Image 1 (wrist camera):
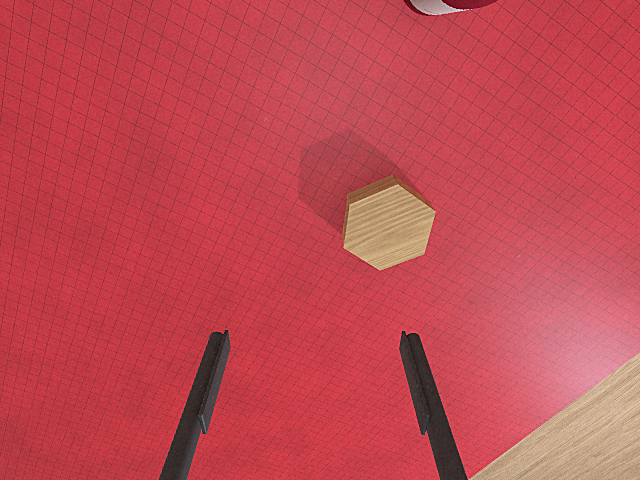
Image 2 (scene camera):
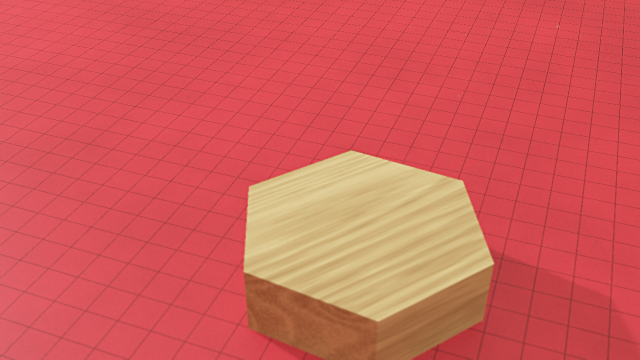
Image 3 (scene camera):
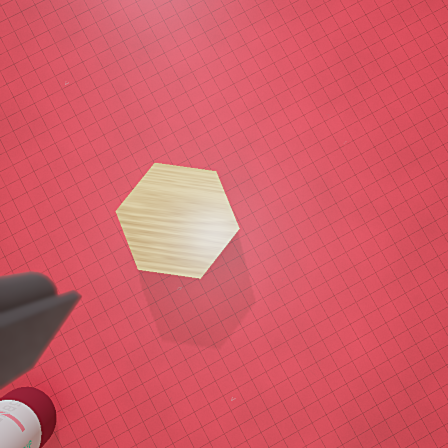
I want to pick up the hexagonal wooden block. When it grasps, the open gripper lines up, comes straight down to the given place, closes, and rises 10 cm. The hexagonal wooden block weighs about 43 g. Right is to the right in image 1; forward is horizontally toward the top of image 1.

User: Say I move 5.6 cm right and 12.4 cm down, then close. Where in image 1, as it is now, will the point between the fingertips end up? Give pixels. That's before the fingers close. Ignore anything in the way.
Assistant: (394, 212)

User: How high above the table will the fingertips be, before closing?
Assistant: 2.5 cm

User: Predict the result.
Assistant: The fingers miss it, and close on air.

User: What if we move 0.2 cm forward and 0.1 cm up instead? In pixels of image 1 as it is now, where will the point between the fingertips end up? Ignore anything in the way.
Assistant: (315, 337)

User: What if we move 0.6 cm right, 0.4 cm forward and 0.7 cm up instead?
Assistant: (328, 344)

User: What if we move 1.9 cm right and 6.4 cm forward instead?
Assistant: (371, 198)

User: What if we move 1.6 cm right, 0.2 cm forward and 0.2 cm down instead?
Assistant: (352, 331)

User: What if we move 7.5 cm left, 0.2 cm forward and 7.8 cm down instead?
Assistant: (191, 243)

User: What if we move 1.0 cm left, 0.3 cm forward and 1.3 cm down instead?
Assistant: (293, 313)

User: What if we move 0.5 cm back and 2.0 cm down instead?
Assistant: (315, 316)

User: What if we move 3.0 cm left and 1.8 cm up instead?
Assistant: (234, 374)
